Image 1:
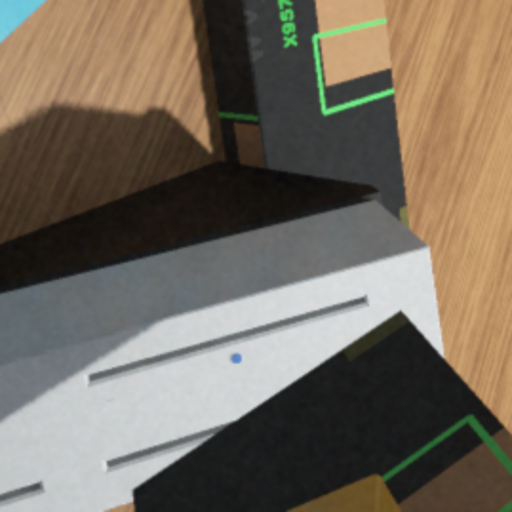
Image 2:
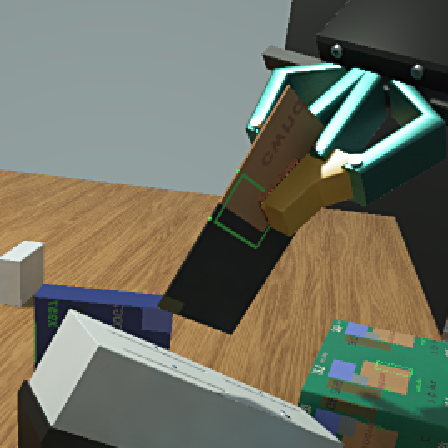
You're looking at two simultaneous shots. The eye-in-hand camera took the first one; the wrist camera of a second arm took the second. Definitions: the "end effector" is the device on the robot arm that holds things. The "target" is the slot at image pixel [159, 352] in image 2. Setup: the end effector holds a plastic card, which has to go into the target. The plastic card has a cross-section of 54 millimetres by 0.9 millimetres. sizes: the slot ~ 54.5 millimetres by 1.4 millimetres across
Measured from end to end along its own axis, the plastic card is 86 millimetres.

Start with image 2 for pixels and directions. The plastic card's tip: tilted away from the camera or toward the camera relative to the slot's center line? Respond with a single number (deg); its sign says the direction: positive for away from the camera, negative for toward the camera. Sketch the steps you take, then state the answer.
If it were straight, the plastic card would be seen about 83° from end-on
It's seen about 83° from end-on
Its rear end leans 83 - 83 = 0°
=> 0
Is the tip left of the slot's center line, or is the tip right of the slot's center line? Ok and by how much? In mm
right, 6.6 mm
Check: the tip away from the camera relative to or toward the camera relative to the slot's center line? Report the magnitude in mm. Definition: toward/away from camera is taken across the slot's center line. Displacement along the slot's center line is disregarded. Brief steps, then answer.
Image 2: tip at (197,322), slot at (159,352)
Image 1: tip at (272,397), slot at (248,421)
Let g be the gap along the axis, d the offset away from image 2's camera, and s the offset to the right in image 2
s ≈ 6.6 mm
In image 2 it looks 17.7 mm out along the axis: 0.98 g + 0.2 d = 17.7
In image 1 it looks 5.2 mm across the axis (right is positive): -0.71 d - 0.71 s = 5.2
Solving: g = 20.9 mm, d = -13.9 mm
=> toward, 13.9 mm
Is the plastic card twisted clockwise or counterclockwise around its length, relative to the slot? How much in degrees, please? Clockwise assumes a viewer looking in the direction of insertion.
counterclockwise, 19°
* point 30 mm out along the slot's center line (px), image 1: (281,511)
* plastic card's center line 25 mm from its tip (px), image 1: (307,477)
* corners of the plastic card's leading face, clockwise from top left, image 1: (139,484), (394,313), (396,317), (142,488)
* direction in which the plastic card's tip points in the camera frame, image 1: [-0.33, -0.12, 0.94]
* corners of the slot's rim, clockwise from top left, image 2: (109,330), (204,370), (205,372), (110,331)
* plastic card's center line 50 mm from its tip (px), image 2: (266,209)
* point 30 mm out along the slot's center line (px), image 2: (196,291)
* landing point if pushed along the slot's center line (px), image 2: (170,366)
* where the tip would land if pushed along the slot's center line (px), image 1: (250,347)
